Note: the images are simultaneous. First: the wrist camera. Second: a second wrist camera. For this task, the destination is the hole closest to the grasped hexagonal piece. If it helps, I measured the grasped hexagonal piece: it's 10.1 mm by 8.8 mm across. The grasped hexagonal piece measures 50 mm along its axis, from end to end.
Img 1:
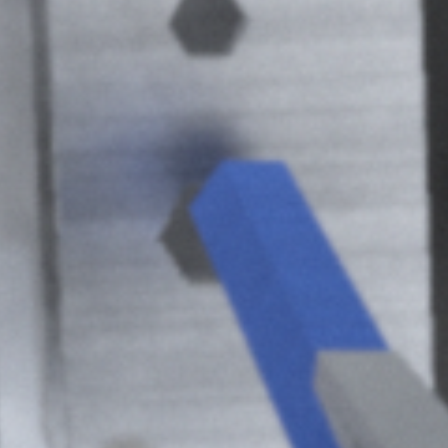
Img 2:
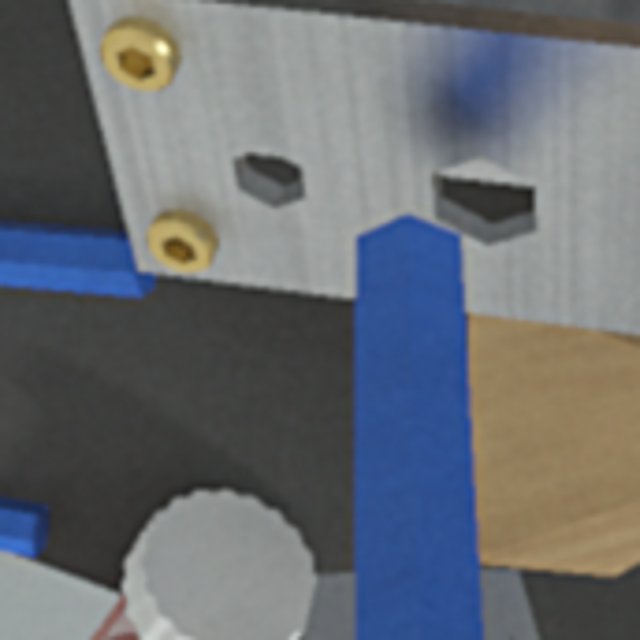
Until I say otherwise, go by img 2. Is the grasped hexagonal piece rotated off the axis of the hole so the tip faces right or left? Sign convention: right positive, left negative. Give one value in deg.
-14

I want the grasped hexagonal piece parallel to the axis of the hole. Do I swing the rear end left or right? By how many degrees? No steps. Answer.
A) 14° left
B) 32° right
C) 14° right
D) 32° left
A

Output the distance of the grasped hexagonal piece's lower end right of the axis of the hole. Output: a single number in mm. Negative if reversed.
-4.7

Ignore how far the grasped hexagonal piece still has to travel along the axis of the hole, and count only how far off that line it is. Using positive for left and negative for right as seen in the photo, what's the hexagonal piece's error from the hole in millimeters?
+4.7 mm

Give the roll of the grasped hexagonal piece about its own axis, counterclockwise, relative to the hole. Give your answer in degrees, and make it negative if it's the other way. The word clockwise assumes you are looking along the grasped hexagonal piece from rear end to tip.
-3

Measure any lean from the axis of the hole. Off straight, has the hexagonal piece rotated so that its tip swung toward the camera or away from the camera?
Away from the camera
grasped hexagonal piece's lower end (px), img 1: (249, 207)
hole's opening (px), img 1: (217, 236)
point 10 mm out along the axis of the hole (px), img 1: (241, 265)
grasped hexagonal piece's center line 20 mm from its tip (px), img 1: (312, 335)
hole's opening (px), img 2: (483, 204)
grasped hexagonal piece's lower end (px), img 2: (408, 257)
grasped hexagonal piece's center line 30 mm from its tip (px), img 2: (417, 545)
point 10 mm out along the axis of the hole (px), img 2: (459, 286)
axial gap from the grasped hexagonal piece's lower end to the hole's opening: 8.6 mm
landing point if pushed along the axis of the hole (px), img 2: (431, 188)
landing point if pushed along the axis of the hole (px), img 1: (228, 184)
